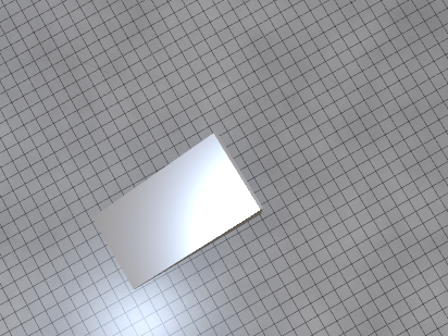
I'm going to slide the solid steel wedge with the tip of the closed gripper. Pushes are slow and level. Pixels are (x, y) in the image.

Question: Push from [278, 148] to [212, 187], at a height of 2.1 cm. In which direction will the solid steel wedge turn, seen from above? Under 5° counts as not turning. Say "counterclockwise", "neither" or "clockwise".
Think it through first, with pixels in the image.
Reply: In the image, it goes mostly left.
The center of mass is at [192, 203]. Projected to the push's height, it's at [189, 200].
The push's line passes through the center of mass.
Pushing left, through the center of mass, slides it with almost no turn.
Answer: neither
